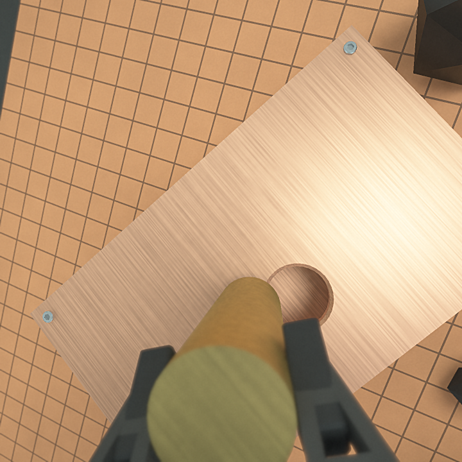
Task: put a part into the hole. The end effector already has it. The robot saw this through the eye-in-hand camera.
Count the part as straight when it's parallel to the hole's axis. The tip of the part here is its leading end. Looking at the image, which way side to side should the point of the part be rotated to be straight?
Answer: Right

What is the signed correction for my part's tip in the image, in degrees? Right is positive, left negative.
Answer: 3°

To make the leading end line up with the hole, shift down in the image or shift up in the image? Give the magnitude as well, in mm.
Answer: up, 3.0 mm

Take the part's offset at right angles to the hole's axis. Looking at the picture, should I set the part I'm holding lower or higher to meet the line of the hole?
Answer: higher

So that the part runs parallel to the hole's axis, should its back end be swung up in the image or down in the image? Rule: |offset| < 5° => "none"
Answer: none

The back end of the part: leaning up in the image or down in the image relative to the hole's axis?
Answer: down
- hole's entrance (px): (297, 298)
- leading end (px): (249, 307)
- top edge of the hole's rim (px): (297, 266)
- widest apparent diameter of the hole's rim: 65 px
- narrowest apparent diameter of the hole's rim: 63 px
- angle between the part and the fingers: 33°
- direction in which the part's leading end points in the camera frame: [0.10, -0.01, 0.99]
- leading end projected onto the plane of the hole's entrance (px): (250, 306)
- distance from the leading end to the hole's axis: 15.7 mm
